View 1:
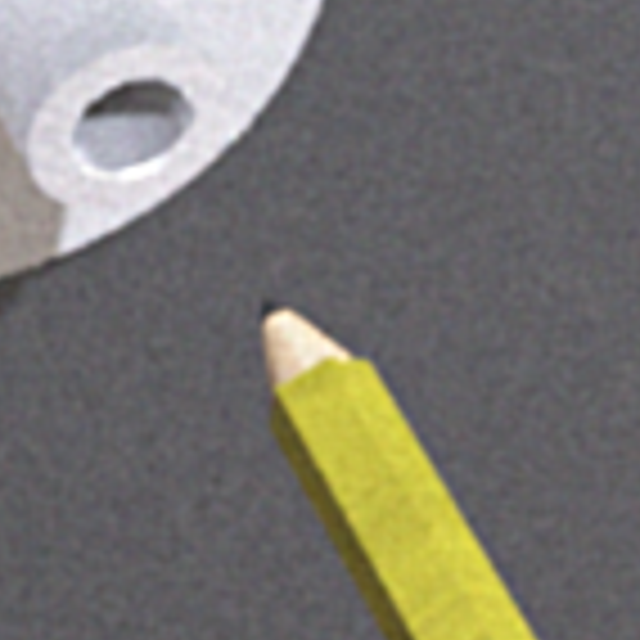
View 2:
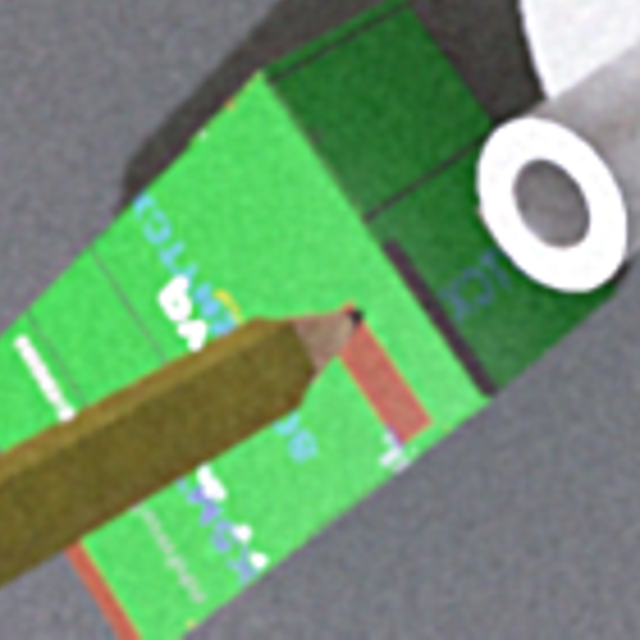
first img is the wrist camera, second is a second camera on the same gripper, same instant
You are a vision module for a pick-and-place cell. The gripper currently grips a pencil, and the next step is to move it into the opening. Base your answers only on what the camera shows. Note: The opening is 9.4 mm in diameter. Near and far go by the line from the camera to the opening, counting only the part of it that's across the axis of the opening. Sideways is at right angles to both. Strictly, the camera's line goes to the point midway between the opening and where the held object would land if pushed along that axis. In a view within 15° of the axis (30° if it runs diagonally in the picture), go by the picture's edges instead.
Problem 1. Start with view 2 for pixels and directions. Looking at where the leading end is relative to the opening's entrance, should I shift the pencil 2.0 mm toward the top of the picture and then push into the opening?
No. That move goes the wrong way. Tilt the pencil's back end 4 degrees toward the bottom of the picture and 6 degrees away from the viewer, pivoting on its leading end. Shift the pencil 2.0 mm toward the bottom of the picture. Then push it straight in.
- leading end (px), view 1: (265, 301)
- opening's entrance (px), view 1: (133, 127)
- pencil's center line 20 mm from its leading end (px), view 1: (368, 481)
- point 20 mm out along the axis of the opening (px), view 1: (218, 258)
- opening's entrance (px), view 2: (550, 204)
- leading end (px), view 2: (362, 313)
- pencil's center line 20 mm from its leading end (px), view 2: (197, 407)
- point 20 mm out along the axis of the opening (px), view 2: (415, 304)
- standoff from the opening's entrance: 25.4 mm
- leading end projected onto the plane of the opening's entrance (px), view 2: (538, 185)
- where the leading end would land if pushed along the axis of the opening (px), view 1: (154, 133)
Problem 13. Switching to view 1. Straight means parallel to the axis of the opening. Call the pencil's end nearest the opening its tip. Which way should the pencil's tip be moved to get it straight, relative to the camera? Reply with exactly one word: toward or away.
away
